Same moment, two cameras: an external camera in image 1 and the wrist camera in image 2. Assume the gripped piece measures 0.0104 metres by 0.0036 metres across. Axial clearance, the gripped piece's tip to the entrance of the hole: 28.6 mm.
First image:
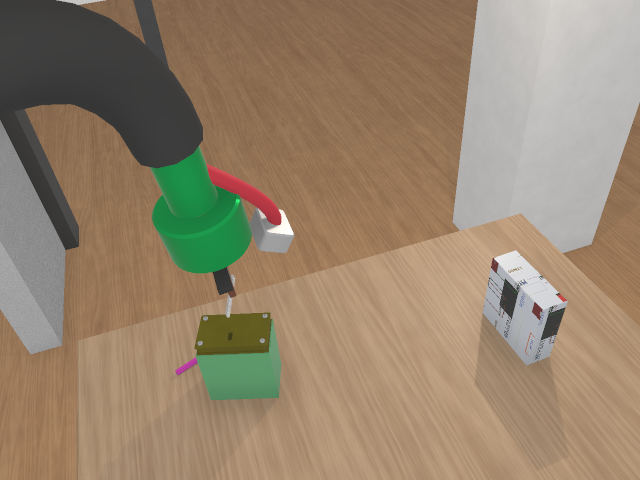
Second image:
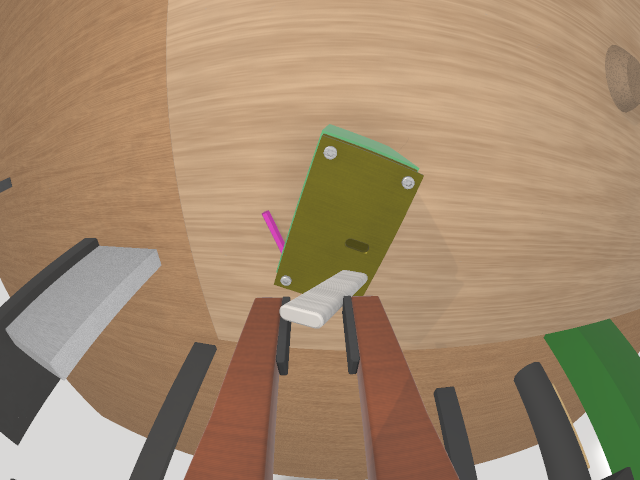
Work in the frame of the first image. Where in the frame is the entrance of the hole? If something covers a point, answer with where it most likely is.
(229, 336)

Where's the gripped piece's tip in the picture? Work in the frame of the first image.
(227, 315)

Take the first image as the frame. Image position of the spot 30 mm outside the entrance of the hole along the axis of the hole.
(224, 317)

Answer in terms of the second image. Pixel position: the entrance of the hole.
(357, 246)

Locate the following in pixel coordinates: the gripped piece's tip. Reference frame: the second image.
(354, 276)

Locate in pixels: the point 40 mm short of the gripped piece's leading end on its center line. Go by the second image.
(307, 311)

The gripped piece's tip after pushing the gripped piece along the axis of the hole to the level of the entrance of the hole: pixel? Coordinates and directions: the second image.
(351, 240)

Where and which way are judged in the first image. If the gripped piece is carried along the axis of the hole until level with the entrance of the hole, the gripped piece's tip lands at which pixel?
(232, 333)

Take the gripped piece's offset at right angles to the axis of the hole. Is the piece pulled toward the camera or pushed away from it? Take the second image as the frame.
pulled

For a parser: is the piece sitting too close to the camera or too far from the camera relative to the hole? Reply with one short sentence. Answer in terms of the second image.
It is too close to the camera.

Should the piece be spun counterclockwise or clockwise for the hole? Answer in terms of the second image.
Clockwise

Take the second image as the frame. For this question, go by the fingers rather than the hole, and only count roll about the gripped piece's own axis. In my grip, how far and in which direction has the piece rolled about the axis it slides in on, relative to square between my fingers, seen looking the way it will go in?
7° clockwise

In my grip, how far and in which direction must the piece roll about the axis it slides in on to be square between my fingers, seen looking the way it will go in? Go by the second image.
7° counterclockwise

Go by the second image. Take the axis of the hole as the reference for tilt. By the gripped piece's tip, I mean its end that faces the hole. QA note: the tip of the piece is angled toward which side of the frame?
Right

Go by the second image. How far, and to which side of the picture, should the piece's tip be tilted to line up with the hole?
15° to the left

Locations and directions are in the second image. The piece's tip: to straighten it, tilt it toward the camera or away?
Toward, by 24°.

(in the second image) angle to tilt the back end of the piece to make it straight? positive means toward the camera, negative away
-24°

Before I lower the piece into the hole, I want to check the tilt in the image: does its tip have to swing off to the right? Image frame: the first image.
Yes
